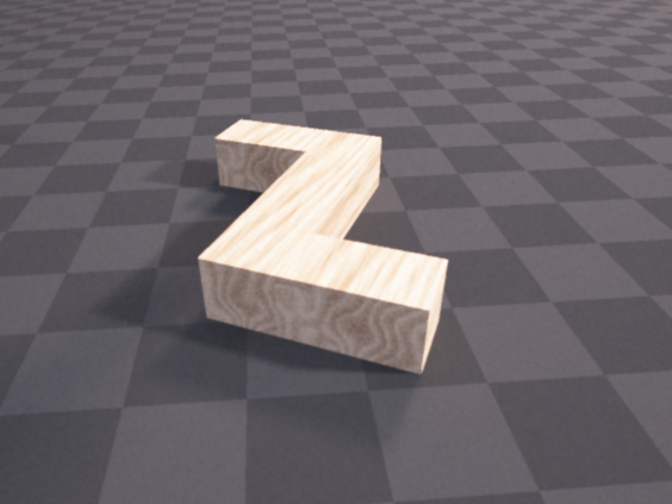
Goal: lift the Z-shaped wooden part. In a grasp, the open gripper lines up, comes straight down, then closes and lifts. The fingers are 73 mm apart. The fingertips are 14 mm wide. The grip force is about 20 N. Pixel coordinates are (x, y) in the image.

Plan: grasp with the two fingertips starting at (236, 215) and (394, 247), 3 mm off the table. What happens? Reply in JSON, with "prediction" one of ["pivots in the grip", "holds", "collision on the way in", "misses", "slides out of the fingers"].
{"prediction": "holds"}
